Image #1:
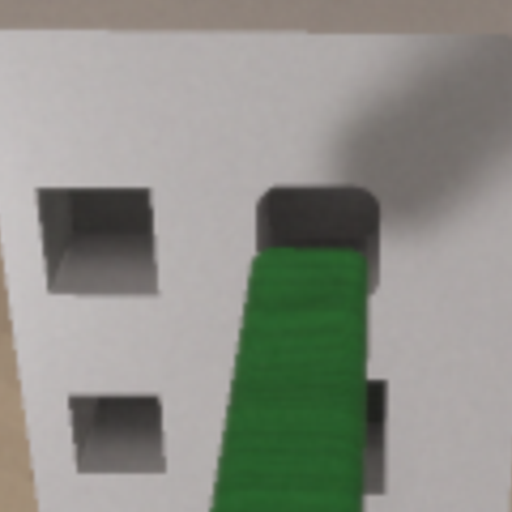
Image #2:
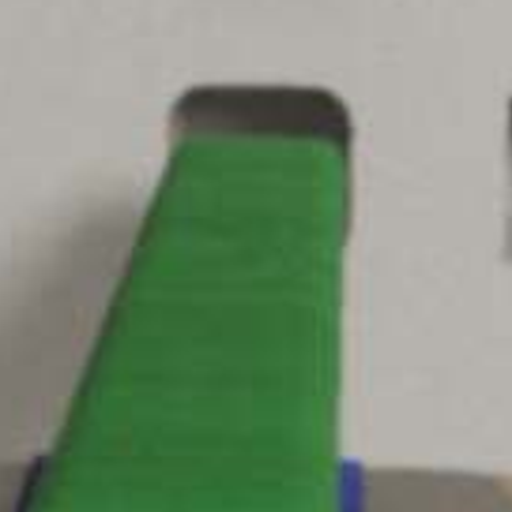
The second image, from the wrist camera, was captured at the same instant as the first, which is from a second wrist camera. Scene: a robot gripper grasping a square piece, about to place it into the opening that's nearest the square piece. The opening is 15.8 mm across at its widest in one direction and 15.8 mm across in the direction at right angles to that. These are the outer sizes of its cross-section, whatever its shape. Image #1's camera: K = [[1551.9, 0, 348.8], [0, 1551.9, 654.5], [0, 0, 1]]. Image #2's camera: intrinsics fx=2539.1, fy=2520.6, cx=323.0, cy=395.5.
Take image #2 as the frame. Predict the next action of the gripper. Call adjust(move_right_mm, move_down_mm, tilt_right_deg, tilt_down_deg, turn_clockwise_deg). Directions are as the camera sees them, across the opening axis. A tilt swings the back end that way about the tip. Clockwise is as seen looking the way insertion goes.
adjust(-0.4, -0.4, 0, 0, 0)
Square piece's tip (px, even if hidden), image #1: (310, 301)
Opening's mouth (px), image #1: (318, 245)
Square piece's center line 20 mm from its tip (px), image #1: (302, 382)
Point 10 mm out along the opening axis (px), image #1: (315, 279)
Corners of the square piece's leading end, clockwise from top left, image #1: (257, 251), (362, 253), (361, 348), (260, 346)
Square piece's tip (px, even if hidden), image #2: (255, 222)
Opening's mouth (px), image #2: (259, 176)
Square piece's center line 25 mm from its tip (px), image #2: (242, 296)
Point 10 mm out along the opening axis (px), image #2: (254, 199)
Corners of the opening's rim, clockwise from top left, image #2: (166, 83), (353, 85), (351, 267), (167, 265)
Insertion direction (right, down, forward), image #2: [0.01, -0.27, 0.96]
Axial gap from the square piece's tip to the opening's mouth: 17 mm
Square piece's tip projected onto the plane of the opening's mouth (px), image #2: (263, 181)
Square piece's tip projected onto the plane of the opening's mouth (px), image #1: (315, 242)
